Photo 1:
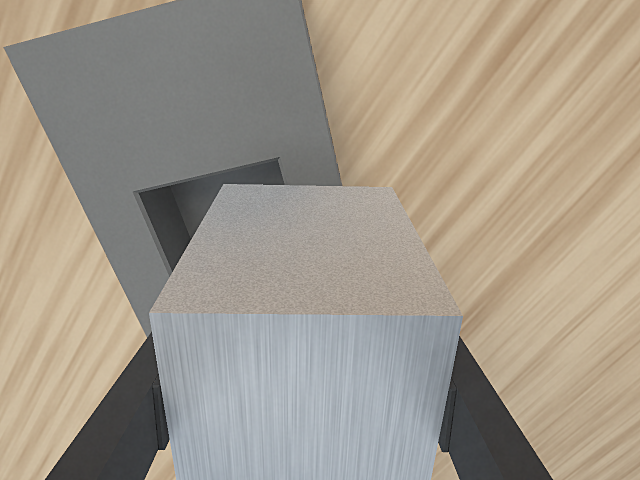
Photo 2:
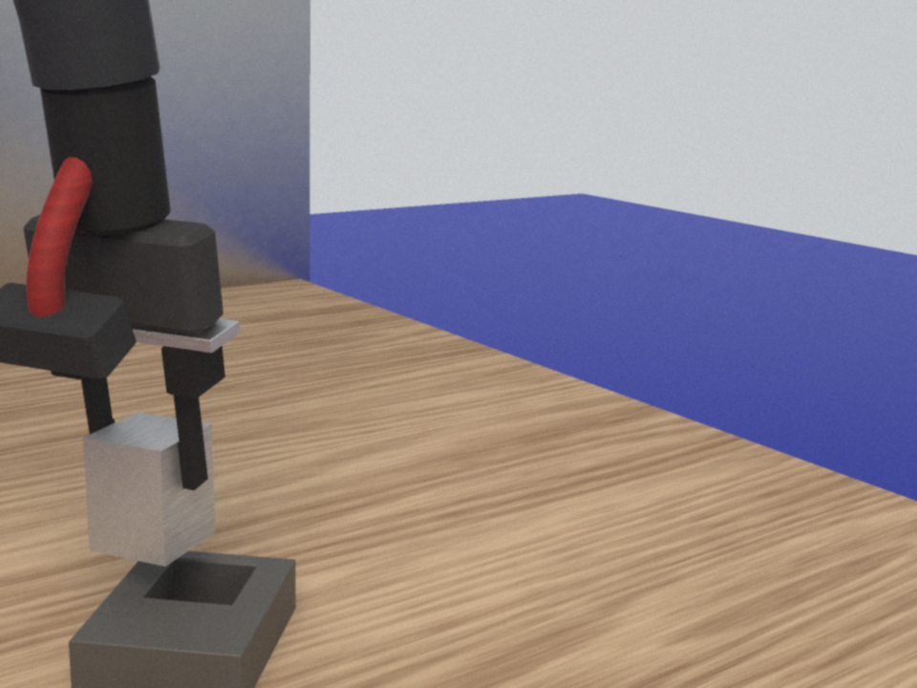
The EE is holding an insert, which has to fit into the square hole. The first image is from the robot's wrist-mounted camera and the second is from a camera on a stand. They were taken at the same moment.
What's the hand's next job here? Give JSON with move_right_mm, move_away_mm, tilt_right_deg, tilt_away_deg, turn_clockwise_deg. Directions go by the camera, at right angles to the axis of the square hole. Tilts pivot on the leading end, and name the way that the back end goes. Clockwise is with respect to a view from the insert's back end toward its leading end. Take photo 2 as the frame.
{"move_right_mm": 21.0, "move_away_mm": -10.7, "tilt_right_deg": 0, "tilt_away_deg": 0, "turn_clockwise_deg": -15}
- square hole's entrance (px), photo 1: x=229, y=242
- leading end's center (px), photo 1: x=307, y=260
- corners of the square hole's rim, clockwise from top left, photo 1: x=137, y=194, x=277, y=161, x=312, y=286, x=188, y=312
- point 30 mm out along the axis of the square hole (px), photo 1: x=207, y=297
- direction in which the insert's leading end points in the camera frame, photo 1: [-0.02, -0.42, 0.91]
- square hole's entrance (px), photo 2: x=201, y=580
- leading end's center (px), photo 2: x=153, y=541
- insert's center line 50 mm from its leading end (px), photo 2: x=149, y=439
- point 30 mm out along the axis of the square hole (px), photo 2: x=199, y=520
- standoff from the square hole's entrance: 16.4 mm
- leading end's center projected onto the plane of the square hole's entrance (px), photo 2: x=154, y=573
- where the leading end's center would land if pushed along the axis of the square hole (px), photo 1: x=307, y=234
